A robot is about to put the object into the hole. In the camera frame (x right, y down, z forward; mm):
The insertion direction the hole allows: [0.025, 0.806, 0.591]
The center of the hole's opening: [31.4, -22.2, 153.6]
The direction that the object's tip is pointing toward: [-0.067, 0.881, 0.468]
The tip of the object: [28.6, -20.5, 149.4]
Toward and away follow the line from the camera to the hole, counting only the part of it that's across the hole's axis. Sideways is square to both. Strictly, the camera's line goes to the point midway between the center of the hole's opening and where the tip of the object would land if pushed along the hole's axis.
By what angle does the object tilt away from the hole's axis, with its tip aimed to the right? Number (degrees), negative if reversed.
-3
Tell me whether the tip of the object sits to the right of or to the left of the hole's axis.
Left
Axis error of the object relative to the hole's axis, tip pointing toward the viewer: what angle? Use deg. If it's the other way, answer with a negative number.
9
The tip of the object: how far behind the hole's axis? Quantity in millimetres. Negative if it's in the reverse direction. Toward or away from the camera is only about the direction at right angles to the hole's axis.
-5
